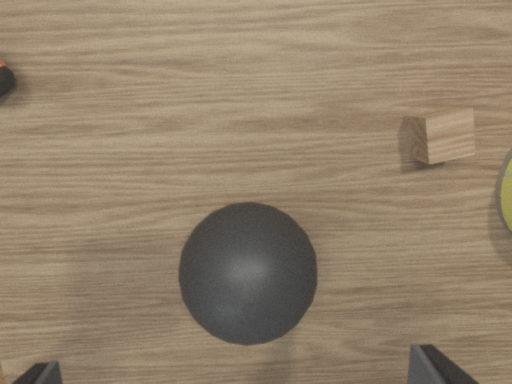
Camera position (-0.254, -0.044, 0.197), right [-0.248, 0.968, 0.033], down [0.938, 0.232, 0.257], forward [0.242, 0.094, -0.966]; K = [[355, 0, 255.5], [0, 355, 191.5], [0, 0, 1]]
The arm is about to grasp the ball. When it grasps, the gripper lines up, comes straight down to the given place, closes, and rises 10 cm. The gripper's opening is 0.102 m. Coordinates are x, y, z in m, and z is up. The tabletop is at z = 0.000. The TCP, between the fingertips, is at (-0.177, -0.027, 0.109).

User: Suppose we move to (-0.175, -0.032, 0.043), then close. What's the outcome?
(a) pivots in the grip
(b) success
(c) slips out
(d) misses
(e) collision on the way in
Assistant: b

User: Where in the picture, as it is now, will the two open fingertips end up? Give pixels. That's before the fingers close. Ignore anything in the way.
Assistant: (120, 274) and (335, 265)

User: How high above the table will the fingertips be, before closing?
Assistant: 0.043 m

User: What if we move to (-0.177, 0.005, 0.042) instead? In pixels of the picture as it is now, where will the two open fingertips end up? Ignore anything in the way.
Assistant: (200, 285) and (408, 276)

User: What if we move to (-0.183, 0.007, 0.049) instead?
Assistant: (204, 283) and (423, 274)

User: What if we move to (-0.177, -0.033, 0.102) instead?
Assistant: (53, 360) and (380, 344)
